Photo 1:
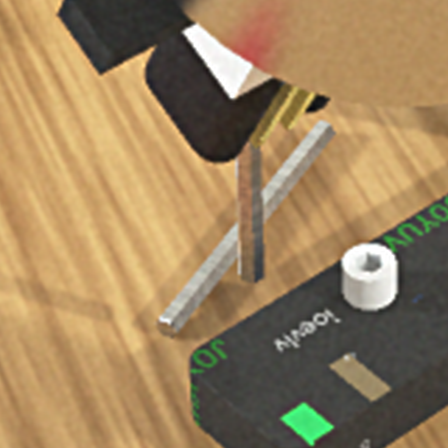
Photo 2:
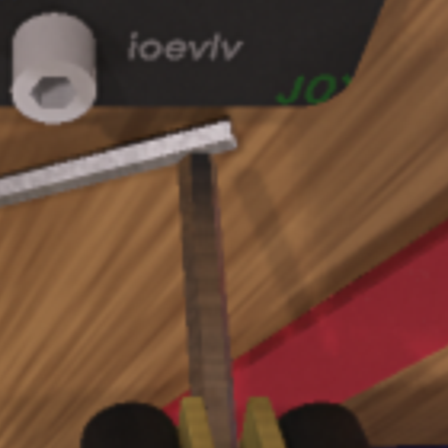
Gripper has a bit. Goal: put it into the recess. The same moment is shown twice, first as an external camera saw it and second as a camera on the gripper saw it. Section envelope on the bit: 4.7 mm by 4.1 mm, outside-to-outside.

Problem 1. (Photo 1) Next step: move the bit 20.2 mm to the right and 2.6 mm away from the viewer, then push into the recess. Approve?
Yes. It's already straight, so go ahead.
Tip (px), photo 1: (252, 275)
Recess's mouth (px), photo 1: (369, 262)
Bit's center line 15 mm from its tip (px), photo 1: (249, 208)
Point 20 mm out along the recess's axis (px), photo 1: (367, 173)
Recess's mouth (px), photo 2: (53, 93)
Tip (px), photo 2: (196, 161)
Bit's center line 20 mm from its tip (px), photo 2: (206, 306)
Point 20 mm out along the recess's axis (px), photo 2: (55, 247)
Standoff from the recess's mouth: 0.2 mm
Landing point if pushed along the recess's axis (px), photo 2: (196, 160)
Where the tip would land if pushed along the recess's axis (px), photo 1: (252, 276)
